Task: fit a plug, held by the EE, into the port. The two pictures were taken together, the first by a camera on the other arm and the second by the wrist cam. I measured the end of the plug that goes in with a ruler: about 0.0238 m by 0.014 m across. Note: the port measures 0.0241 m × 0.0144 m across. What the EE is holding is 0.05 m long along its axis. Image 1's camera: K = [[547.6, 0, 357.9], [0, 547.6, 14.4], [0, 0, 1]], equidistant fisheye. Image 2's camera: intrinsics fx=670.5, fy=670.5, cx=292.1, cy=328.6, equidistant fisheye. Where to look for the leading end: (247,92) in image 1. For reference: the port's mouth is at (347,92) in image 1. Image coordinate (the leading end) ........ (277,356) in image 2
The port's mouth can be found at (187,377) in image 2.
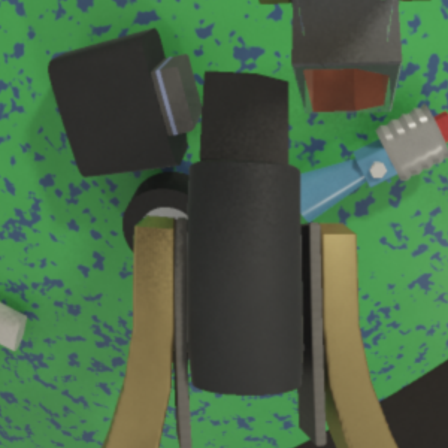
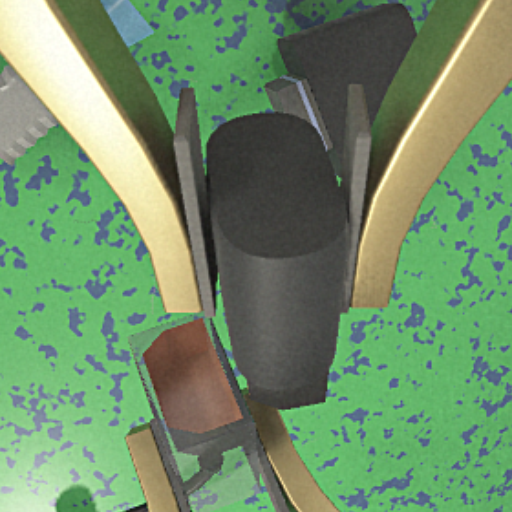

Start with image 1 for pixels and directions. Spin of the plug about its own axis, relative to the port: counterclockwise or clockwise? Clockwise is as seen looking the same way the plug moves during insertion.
Clockwise
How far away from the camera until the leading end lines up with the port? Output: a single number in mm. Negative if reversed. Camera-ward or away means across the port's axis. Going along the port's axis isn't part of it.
+0.7
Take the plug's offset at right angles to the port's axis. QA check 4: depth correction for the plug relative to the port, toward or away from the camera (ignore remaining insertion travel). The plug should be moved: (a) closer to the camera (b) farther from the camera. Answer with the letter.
b
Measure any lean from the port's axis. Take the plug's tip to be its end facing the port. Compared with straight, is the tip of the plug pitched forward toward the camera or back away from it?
The tip is pitched forward toward the camera.
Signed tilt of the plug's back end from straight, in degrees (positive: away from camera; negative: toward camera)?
+2°
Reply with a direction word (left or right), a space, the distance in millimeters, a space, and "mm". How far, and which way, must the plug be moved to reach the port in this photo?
right 18.3 mm
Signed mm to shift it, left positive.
-18.3 mm
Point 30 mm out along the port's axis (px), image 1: (352,257)
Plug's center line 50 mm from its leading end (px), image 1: (246,373)
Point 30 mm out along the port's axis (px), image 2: (166,296)
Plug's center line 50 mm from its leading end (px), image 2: (273,178)
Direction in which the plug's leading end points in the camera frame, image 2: [-0.01, 0.53, 0.85]
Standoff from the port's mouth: 0.6 mm
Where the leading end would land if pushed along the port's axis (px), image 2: (277,358)
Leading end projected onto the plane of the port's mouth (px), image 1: (247,89)
